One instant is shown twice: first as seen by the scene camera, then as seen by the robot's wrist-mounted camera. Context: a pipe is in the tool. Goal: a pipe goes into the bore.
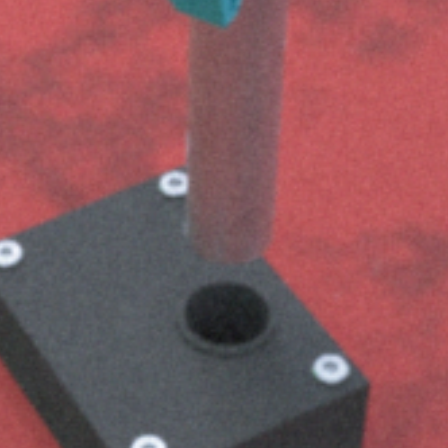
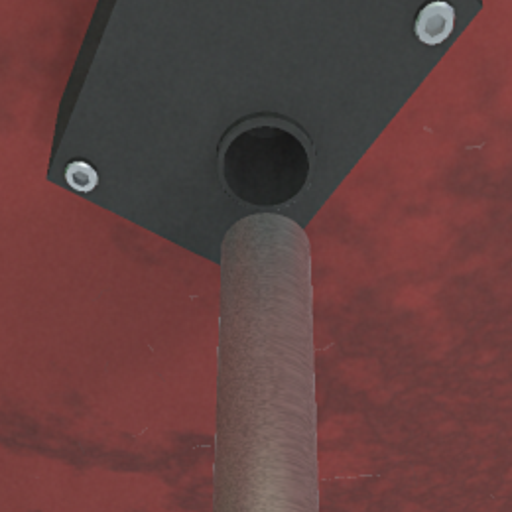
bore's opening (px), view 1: (226, 313)
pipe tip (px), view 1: (229, 232)
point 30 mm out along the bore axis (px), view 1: (231, 203)
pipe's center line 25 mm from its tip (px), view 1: (233, 133)
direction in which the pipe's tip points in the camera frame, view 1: [0.05, 0.67, 0.74]
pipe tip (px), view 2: (265, 251)
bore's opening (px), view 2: (265, 168)
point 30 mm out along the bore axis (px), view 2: (265, 284)
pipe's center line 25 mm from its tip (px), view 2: (265, 360)
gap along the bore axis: 22.2 mm
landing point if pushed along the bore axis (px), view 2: (265, 167)
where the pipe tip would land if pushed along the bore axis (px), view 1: (226, 313)
